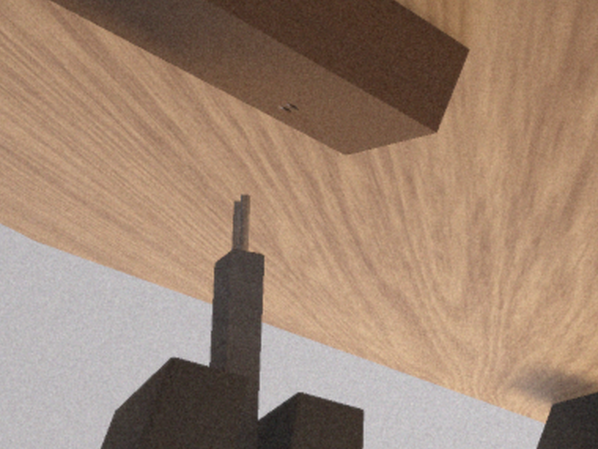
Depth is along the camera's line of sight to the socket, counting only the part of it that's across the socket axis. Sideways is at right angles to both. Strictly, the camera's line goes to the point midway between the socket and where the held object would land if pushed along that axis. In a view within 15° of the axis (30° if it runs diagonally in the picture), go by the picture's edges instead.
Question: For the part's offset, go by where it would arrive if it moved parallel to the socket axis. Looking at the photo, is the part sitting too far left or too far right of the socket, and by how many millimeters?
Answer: Too far left, 1 mm
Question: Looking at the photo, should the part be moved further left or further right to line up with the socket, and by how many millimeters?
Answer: Further right, 1 mm
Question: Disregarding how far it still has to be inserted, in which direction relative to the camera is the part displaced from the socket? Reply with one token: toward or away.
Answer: away
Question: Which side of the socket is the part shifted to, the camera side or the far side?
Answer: The far side, 3 mm.
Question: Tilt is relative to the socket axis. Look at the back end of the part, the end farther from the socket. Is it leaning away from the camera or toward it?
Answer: Toward it
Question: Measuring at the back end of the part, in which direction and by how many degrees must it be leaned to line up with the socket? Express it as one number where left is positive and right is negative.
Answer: +17.4°
